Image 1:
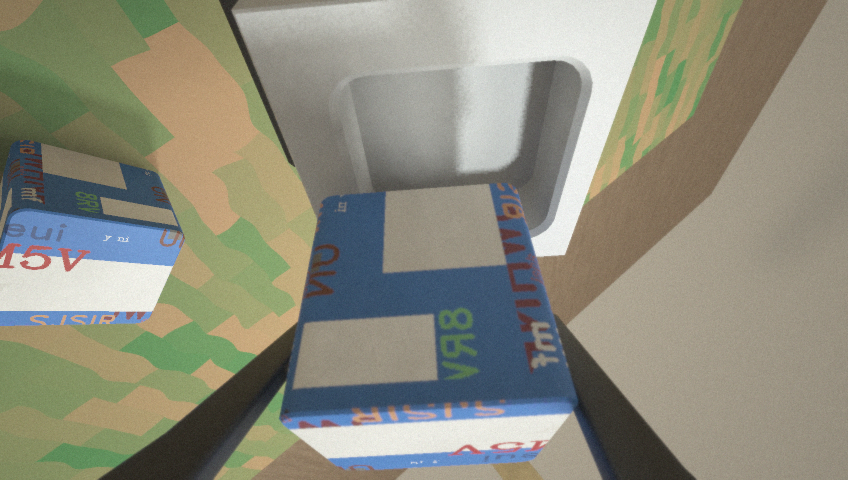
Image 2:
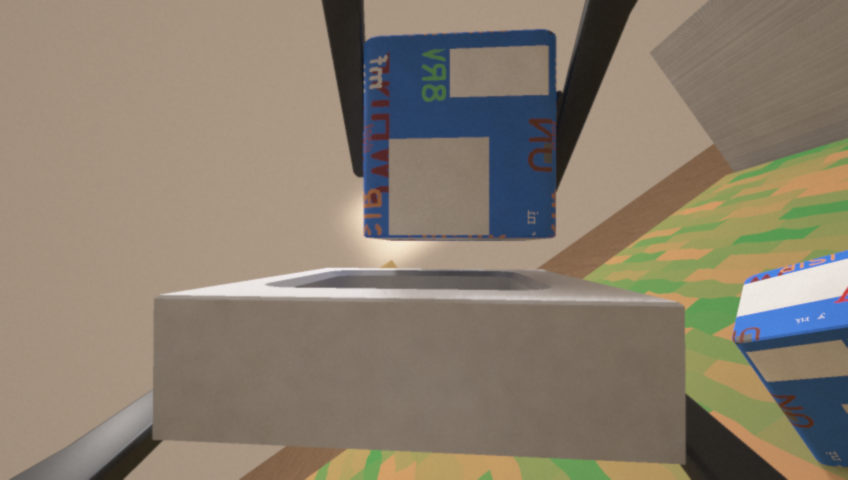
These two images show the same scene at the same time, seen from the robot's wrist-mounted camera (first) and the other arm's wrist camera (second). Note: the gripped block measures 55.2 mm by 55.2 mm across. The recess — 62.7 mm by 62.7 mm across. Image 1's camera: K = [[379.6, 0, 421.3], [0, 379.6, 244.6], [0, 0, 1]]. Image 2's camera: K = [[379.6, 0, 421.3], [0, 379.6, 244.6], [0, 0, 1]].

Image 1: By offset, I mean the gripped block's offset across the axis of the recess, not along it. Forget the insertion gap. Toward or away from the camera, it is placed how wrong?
Too far away from the camera
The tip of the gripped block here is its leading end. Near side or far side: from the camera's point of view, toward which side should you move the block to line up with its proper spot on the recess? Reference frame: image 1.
Near side
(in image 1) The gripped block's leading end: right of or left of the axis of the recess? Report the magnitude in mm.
13.1 mm left
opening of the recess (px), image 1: (458, 174)
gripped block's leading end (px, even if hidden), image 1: (423, 251)
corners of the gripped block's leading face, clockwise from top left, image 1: (319, 196), (516, 181), (498, 290), (357, 299)
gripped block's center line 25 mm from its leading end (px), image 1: (426, 319)
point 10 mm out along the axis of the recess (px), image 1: (461, 197)
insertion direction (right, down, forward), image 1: [-0.03, -0.77, 0.64]
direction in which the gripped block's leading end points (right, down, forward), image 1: [-0.03, -0.77, 0.64]
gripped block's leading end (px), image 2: (456, 239)
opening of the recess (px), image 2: (415, 276)
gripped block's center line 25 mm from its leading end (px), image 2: (456, 167)
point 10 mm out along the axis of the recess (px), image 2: (415, 242)
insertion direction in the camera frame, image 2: [0.00, 1.00, -0.01]
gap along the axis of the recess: 11.5 mm
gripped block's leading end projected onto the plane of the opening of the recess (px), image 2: (456, 272)
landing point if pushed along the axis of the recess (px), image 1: (422, 225)
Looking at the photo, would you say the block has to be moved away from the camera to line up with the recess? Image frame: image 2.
No
